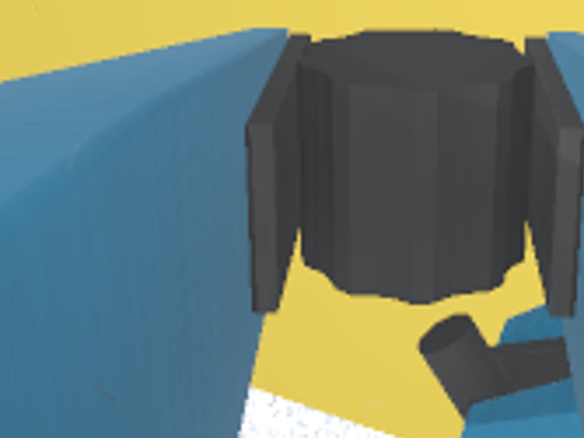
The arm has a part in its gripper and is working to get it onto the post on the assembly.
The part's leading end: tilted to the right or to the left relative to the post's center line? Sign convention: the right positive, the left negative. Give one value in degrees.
-29
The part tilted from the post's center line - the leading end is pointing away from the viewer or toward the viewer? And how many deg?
10° away
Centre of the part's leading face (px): [413, 252]
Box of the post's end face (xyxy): [417, 313, 471, 353]
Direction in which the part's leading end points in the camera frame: [-0.02, 0.95, 0.31]
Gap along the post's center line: 8.8 mm
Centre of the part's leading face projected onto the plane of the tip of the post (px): [457, 323]
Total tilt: 31°
